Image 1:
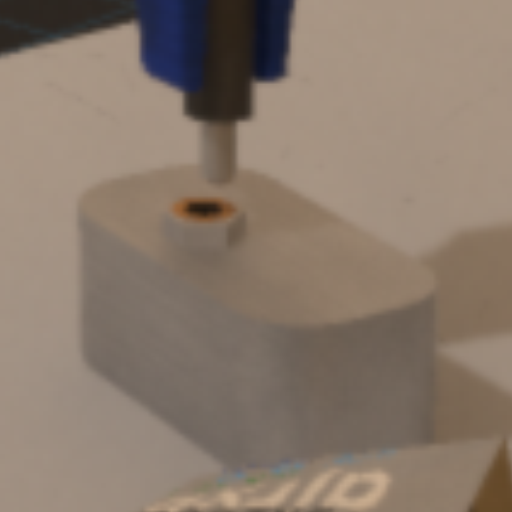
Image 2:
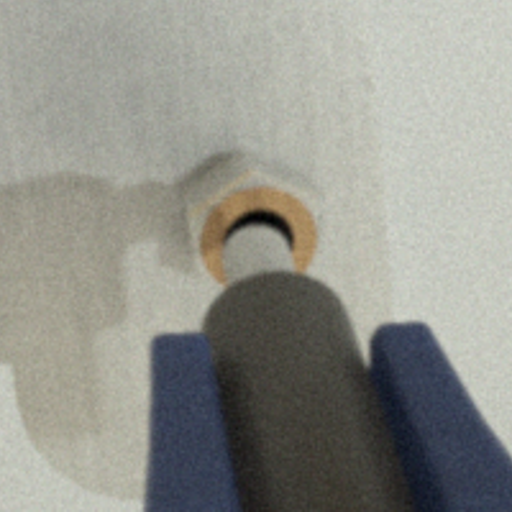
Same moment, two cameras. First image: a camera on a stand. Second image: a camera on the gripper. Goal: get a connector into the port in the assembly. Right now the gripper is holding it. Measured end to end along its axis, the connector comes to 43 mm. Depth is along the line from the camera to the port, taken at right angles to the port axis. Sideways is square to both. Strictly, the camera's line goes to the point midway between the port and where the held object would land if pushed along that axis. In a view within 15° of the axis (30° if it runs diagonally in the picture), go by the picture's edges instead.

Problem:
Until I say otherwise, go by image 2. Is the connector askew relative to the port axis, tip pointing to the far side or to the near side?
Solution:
Near side
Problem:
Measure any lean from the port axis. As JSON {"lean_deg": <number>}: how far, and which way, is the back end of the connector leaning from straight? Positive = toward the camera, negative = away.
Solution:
{"lean_deg": -3}
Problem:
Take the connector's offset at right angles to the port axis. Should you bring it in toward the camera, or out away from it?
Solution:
Out away from it
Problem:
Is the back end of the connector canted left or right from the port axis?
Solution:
Left
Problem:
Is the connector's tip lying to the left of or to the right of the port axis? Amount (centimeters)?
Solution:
Left, 0.06 cm
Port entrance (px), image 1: (203, 209)
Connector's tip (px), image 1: (218, 181)
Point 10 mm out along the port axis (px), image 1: (203, 149)
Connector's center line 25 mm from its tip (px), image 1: (219, 27)
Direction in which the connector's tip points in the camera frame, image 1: [0.00, 1.00, 0.08]
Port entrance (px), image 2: (258, 241)
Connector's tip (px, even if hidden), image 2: (254, 249)
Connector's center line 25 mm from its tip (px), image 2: (311, 477)
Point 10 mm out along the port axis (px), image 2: (284, 304)
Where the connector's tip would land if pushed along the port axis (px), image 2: (241, 219)
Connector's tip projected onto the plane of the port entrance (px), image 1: (218, 212)
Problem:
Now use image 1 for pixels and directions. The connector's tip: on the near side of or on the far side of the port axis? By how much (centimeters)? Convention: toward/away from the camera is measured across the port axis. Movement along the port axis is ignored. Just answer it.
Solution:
Near side, 0.12 cm
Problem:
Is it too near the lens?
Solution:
Yes
